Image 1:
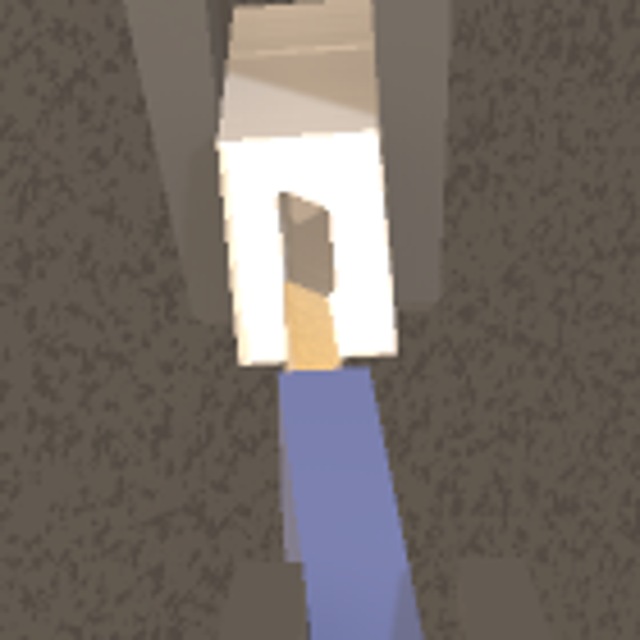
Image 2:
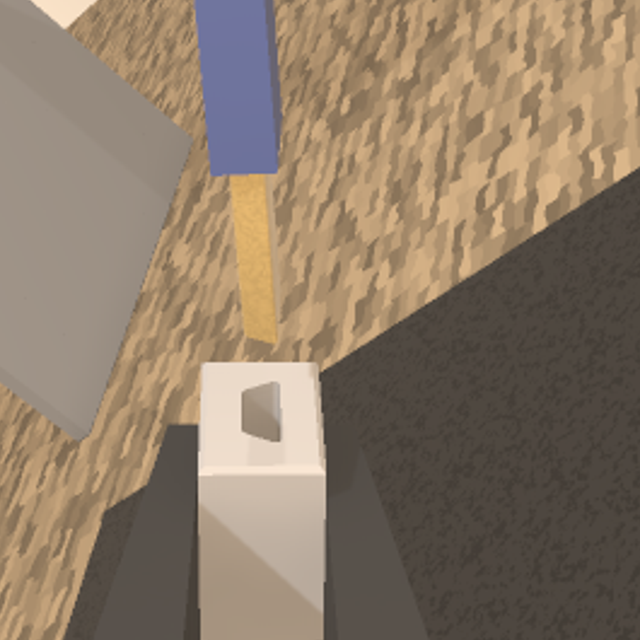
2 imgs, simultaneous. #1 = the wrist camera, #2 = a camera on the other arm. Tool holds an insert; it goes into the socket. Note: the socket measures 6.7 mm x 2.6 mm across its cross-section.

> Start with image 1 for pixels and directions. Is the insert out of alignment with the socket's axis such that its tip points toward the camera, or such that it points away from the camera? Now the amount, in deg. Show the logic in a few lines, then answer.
If it were straight, the insert would be seen about 24° from end-on
It's seen about 24° from end-on
Its tail end leans 24 - 24 = 0°
So: 0°
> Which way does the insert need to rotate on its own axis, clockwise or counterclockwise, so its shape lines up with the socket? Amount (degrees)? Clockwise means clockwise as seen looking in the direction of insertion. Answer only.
3° counterclockwise
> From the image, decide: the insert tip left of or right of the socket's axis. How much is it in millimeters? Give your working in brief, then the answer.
Tip at (307, 339), socket at (307, 252)
Gap along the axis ≈ 5.7 mm
Pushed straight in, it lands at (309, 293)
Its miss has a component of 2.9 px right
Scale that way ≈ 19.76 px/mm
Offset = 2.9 / 19.76 = 0.1 mm
So: 0.1 mm right
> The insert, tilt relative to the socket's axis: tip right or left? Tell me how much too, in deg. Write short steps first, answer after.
Tip at (307, 339)
20 mm back along its center line: (337, 527)
If it were straight, that would be at (302, 529)
The difference has a component of 35.1 px right
At about 23.57 px/mm, that's 35.1 / 23.57 = 1.5 mm
Its tail end leans asin(1.5 / 20) = 4° that way, so its tip points left
So: 4° left
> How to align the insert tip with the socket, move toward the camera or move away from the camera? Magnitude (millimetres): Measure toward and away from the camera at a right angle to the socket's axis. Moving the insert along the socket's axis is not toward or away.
2.3 mm toward
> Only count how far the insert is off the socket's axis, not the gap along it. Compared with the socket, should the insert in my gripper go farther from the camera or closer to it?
It should go closer to the camera.
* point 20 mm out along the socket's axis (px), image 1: (302, 422)
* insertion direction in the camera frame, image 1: [0.02, -0.27, 0.96]
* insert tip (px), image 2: (262, 318)
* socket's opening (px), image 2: (261, 411)
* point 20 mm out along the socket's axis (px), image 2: (261, 138)
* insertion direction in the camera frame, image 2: [0.00, 0.93, 0.38]
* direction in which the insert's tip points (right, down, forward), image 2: [0.07, 0.92, 0.38]
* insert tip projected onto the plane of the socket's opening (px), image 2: (262, 390)
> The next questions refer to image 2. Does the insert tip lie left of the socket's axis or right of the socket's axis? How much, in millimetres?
0.1 mm right
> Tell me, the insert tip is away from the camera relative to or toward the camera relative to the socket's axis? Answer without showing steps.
away
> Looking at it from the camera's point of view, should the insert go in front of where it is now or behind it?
front
